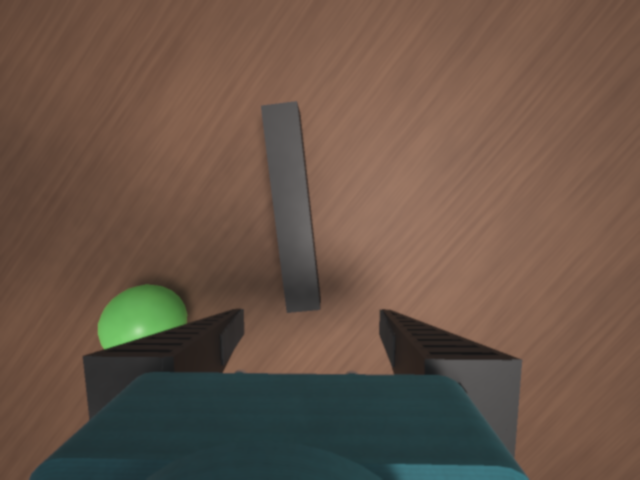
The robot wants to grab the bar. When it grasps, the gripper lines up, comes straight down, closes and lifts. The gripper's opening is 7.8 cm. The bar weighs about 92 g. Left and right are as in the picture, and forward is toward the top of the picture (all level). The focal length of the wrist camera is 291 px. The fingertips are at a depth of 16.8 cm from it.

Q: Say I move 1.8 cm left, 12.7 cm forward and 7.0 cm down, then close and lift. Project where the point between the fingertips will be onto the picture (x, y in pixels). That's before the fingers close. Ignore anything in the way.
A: [292, 126]

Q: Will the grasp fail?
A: No
